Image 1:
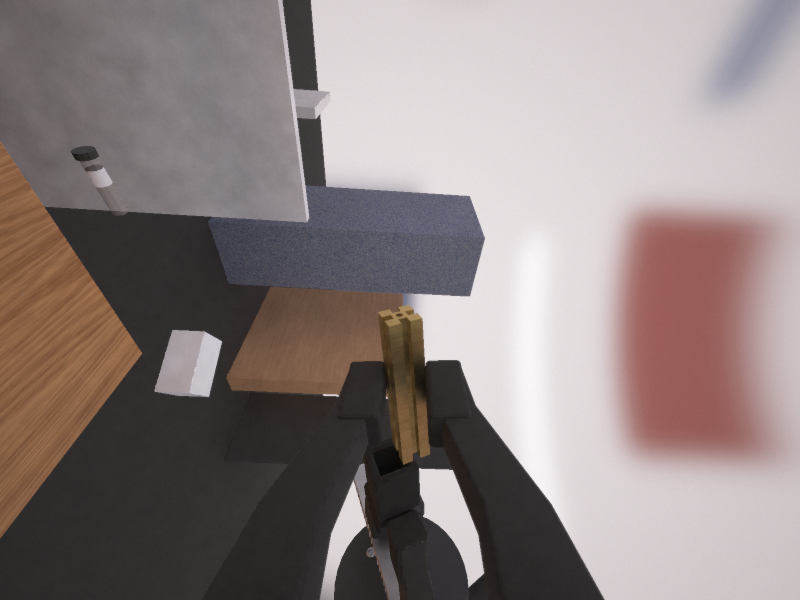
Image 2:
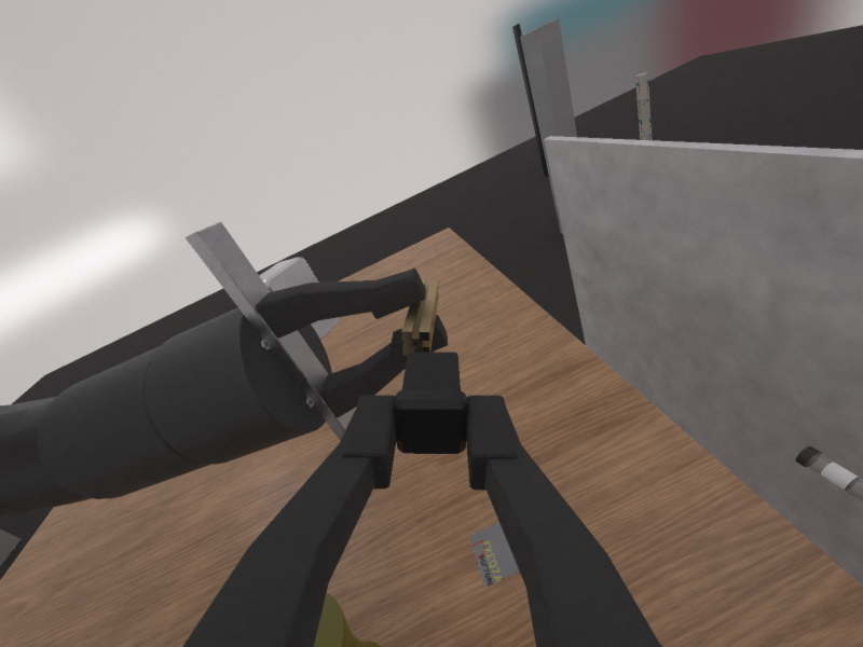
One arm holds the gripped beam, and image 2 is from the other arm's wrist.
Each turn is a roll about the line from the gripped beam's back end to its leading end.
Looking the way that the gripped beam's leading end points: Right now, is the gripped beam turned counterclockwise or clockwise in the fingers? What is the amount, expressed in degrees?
counterclockwise, 22.7°
